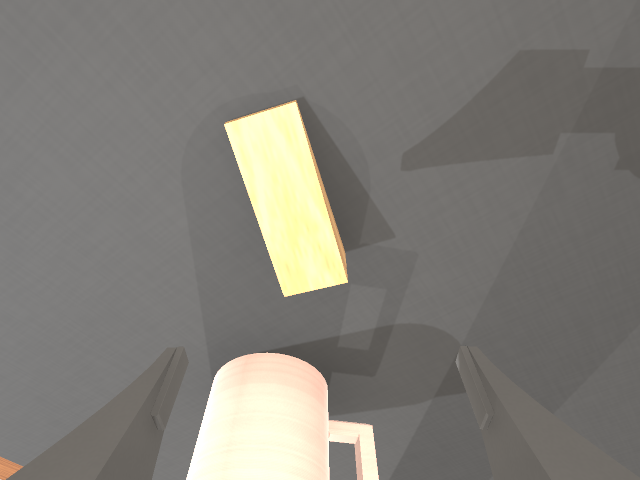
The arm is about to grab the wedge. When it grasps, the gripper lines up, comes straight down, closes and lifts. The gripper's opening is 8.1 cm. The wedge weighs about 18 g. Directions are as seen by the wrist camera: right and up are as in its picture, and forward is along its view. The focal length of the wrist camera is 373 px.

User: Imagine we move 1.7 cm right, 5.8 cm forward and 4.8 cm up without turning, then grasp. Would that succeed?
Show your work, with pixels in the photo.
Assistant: Open fingertips: (270, 210) and (448, 209)
Their height above the table: 0.1 cm
Way in: a finger hits the wedge at (265, 232).
Answer: No.

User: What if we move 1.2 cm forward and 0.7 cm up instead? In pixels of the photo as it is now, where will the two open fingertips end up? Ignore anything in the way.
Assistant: (199, 322) and (444, 321)

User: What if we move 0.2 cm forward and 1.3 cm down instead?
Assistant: (190, 393) and (456, 392)

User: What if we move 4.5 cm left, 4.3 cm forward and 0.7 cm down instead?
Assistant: (117, 339) and (311, 339)

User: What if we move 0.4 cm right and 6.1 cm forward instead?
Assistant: (242, 313) and (417, 313)
